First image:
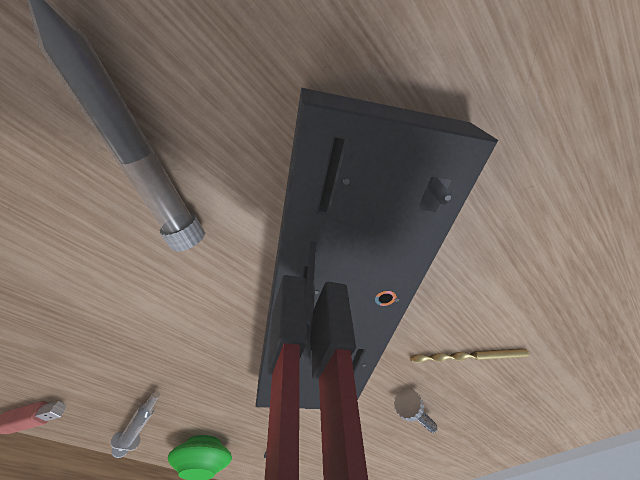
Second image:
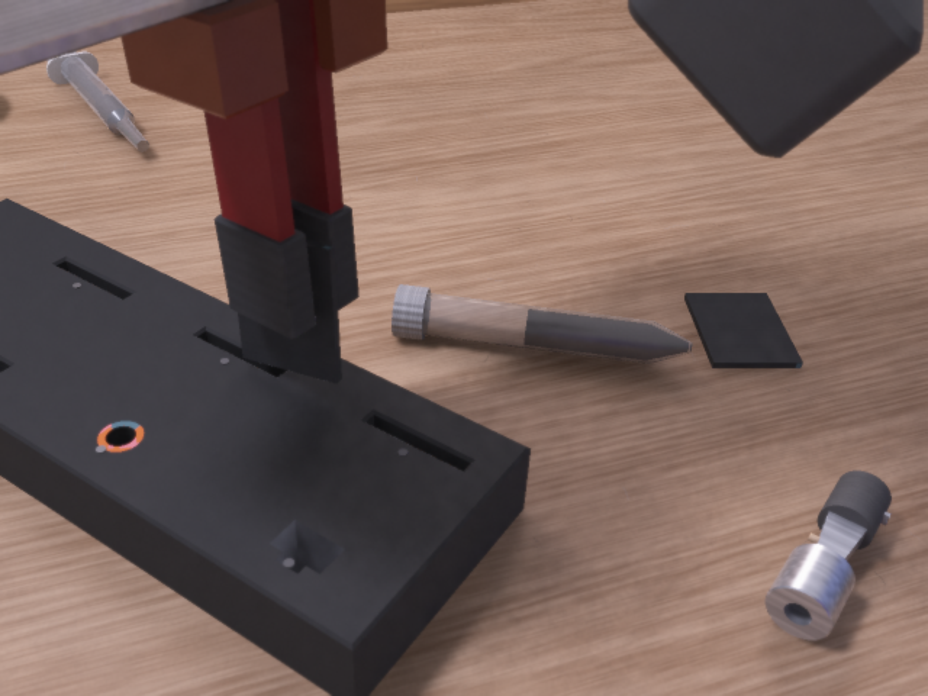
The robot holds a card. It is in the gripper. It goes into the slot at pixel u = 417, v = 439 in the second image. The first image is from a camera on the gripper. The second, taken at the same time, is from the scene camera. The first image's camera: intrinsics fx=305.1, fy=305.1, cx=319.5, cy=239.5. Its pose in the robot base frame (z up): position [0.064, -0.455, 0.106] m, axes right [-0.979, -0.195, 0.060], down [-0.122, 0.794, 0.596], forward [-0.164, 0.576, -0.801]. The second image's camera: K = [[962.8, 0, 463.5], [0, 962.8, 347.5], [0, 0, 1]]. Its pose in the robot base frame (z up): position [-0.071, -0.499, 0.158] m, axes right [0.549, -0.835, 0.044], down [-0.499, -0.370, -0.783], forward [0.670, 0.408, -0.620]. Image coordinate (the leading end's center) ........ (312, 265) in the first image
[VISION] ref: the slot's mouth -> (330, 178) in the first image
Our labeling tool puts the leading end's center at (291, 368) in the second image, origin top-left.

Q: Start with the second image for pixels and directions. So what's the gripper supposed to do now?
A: Tilt the card's rear end 7° towards the camera, pivoting on its leading end. Turn it 10° clockwise, as seen from its rear end. Shift the card 26.0 mm right and 21.1 mm towards the camera. Then push it straight in.

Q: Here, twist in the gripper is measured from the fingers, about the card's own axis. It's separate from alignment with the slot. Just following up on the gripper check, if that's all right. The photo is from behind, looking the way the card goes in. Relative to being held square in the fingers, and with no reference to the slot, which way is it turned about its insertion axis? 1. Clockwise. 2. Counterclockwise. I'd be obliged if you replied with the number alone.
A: 2

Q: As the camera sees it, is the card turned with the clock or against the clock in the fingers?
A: against
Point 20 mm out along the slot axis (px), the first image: (337, 212)
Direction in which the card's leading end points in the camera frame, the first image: [0.04, -0.65, 0.76]
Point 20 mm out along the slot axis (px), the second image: (418, 365)
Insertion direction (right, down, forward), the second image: [-0.04, 0.78, 0.62]
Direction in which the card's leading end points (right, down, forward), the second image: [-0.02, 0.85, 0.53]
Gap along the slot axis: 2.9 mm
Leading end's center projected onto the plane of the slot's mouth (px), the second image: (292, 379)
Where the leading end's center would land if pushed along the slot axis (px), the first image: (312, 260)
